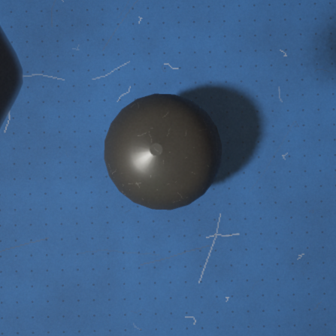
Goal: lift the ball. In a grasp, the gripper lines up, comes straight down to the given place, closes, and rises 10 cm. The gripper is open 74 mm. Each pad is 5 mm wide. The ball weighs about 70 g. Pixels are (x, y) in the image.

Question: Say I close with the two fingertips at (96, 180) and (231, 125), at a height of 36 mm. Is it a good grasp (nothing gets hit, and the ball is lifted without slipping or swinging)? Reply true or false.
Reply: true
